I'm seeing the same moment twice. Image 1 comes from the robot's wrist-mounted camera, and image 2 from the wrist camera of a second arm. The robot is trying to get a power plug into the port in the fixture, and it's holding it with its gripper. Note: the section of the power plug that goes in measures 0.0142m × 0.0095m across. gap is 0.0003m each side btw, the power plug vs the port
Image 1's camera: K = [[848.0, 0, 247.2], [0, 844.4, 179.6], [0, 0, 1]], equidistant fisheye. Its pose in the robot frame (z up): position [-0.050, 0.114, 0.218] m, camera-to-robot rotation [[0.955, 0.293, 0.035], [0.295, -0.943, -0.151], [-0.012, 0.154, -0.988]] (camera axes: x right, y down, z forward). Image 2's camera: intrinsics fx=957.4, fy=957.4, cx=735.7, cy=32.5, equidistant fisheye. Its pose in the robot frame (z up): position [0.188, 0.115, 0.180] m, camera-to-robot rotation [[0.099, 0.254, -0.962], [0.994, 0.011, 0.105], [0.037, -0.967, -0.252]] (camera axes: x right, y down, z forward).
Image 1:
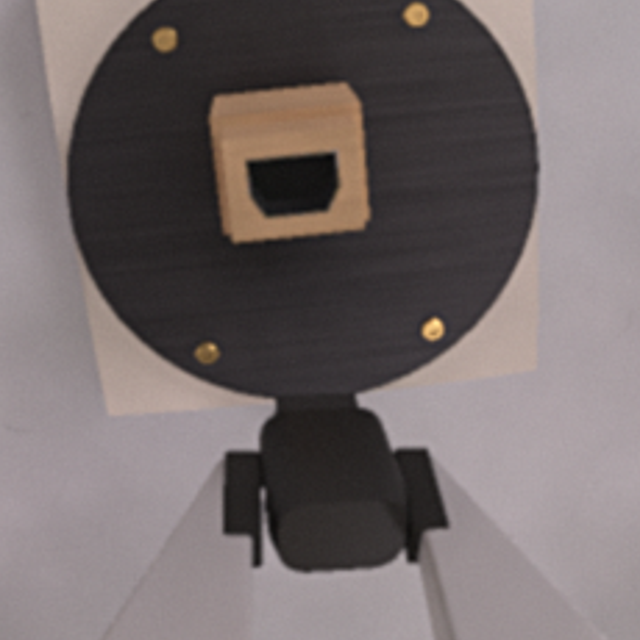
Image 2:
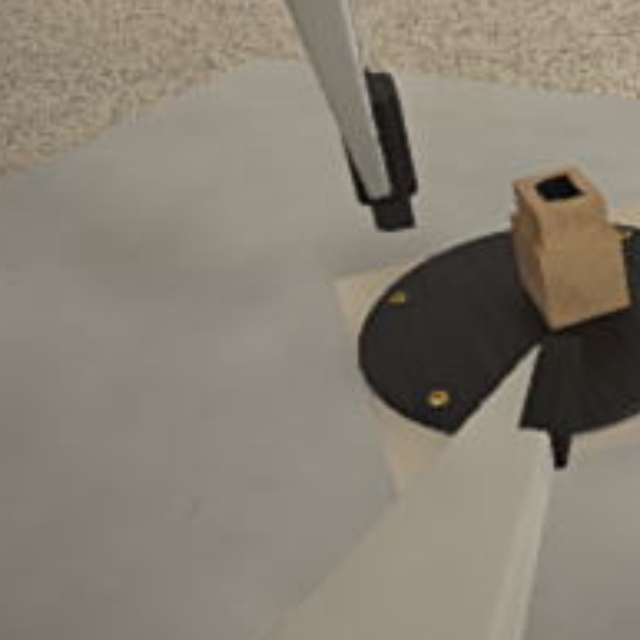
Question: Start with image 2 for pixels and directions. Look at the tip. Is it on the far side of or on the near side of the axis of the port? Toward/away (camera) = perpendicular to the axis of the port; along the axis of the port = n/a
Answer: Near side

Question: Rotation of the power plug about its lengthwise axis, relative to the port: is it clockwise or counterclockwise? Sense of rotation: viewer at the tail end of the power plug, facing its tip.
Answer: Clockwise
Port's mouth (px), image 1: [294, 185]
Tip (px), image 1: [314, 416]
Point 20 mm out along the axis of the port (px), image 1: [301, 223]
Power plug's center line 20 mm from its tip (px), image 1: [329, 480]
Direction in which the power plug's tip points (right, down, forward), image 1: [-0.05, -0.28, 0.96]
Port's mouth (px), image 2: [556, 189]
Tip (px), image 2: [394, 217]
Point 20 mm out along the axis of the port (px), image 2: [546, 117]
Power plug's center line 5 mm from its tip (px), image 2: [390, 199]
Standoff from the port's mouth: 0.0037 m
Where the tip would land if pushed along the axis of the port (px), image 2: [397, 230]
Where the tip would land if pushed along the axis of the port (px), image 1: [312, 405]

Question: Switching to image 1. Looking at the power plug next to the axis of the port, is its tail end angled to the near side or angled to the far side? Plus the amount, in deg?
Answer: 1° to the far side
